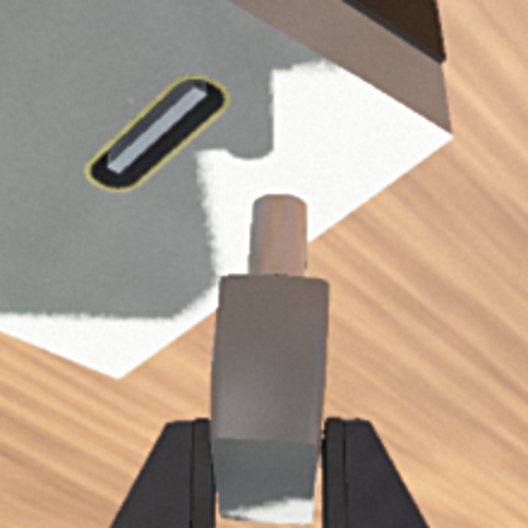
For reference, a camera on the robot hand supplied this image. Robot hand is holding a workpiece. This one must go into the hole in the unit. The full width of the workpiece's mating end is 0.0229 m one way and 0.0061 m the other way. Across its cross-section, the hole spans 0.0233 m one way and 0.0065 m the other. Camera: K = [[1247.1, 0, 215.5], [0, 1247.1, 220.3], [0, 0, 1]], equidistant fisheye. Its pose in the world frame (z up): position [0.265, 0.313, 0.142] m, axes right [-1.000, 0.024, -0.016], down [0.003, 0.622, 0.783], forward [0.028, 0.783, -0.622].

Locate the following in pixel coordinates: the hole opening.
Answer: [154, 136]

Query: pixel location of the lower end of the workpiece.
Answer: [280, 250]

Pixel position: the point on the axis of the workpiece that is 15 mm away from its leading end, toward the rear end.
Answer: [272, 369]

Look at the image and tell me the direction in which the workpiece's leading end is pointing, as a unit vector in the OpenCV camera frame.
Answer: [0.08, -0.83, 0.55]

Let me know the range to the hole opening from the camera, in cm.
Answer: 15.2 cm

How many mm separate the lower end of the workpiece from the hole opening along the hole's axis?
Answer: 17.8 mm

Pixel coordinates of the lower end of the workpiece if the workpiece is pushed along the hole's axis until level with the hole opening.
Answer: [277, 132]

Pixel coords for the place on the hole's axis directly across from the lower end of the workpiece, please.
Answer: [147, 253]

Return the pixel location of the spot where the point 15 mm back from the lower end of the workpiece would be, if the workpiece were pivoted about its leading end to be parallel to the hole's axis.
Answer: [282, 363]

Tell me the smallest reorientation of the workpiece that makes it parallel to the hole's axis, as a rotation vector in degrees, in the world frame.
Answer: [5, -4, 0]

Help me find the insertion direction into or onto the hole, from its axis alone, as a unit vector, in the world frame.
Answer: [0.00, 0.00, -1.00]

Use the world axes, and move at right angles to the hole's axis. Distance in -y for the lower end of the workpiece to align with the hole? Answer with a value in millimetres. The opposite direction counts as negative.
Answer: -0.6

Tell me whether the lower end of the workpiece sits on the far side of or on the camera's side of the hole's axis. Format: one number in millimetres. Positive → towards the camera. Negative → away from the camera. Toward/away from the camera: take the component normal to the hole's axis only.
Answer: 1.1

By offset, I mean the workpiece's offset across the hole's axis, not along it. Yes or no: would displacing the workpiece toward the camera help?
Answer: No

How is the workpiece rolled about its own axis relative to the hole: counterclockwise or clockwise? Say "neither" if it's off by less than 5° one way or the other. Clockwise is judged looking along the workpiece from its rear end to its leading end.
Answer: Counterclockwise

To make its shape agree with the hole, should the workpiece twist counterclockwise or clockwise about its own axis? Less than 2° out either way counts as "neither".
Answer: Clockwise

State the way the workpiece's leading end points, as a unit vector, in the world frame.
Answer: [-0.07, -0.09, -0.99]

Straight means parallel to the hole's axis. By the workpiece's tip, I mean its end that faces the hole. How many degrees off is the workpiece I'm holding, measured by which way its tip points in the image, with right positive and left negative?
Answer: 4°

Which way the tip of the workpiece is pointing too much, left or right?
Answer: It points too much to the right.

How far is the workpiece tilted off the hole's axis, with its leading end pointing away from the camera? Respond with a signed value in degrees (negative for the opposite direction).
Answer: -5

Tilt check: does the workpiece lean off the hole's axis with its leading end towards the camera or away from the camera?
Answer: Towards
